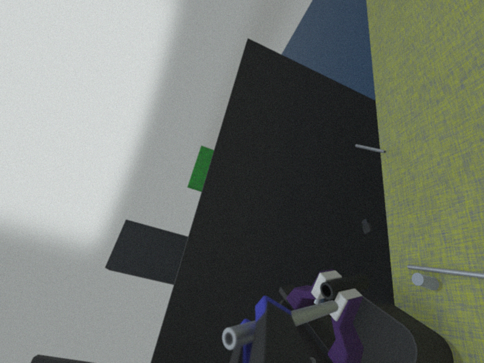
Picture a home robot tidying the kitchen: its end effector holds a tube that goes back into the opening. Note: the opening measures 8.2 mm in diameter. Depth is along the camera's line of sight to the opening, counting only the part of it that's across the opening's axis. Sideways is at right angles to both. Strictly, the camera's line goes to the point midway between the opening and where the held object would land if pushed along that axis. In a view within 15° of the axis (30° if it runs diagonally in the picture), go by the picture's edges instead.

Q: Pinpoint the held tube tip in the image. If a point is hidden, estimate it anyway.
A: [333, 306]
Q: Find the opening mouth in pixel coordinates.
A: [326, 290]
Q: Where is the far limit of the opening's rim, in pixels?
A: [322, 292]
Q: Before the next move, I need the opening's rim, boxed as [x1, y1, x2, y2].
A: [321, 284, 330, 297]
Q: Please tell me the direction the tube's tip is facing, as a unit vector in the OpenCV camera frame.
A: [0.64, 0.26, 0.72]
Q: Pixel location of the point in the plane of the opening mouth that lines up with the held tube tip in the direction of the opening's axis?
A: [338, 304]
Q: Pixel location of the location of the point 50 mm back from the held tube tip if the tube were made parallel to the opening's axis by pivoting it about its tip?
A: [271, 325]
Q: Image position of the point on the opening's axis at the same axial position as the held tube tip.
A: [320, 292]
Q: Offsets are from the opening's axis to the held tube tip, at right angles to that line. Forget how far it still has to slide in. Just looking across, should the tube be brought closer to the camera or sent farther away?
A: farther away
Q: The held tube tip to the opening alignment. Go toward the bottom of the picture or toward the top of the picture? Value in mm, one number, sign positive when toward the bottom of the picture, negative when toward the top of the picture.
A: -10.0
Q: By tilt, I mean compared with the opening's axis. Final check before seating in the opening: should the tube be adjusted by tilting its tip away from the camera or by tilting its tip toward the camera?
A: It should be adjusted by tilting its tip 23° toward the camera.
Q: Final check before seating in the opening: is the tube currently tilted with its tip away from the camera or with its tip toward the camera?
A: It is tilted with its tip 23° away from the camera.
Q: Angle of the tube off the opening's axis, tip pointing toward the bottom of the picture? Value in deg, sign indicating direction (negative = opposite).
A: 1
